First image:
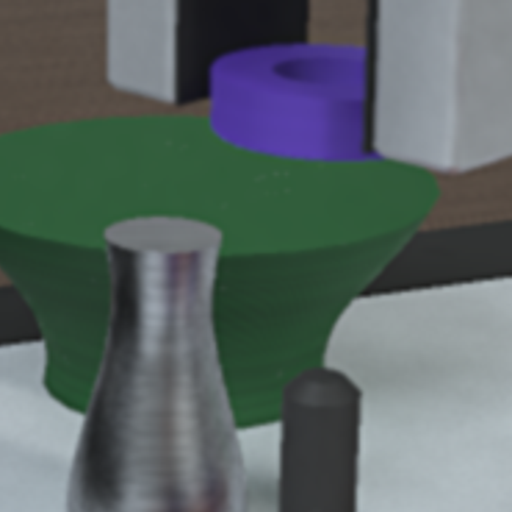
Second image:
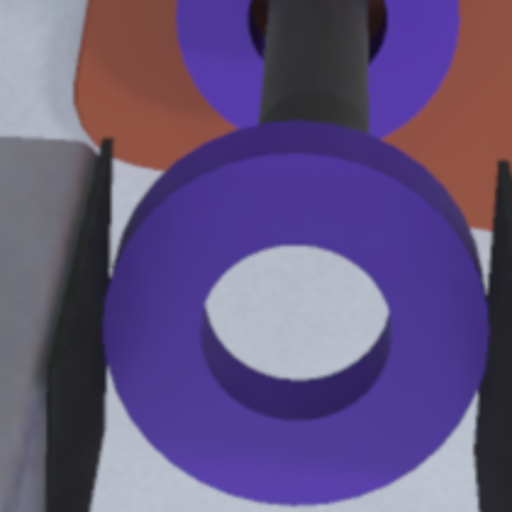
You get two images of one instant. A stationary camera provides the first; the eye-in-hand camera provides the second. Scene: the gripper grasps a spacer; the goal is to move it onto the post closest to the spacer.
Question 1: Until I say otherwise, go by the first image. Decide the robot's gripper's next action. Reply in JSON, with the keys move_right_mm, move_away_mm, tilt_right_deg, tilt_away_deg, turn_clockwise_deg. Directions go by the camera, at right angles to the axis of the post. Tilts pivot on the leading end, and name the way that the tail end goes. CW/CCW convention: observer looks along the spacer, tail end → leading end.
{"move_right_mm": 0.5, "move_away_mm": -0.4, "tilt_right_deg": 0, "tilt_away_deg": 0, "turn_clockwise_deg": 0}
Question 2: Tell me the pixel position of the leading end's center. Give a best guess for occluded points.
x=328, y=130
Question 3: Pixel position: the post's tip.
x=322, y=375
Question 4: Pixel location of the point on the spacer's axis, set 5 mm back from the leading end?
x=329, y=86
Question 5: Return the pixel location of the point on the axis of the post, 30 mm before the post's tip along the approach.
x=333, y=122
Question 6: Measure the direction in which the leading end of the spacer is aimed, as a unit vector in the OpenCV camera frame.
[-0.03, 0.97, 0.26]
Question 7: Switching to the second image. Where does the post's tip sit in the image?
x=312, y=152
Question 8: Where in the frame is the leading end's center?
x=298, y=295
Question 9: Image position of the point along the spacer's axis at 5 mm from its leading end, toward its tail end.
x=296, y=323
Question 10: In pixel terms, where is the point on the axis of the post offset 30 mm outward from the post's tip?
x=307, y=300
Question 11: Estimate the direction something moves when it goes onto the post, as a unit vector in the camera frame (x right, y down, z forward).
[-0.01, -0.35, 0.94]
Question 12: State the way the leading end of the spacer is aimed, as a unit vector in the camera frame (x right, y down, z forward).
[0.00, -0.35, 0.94]
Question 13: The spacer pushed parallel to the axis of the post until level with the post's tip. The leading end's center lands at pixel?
x=304, y=152
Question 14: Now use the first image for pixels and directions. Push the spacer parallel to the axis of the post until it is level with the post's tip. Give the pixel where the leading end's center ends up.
x=318, y=374
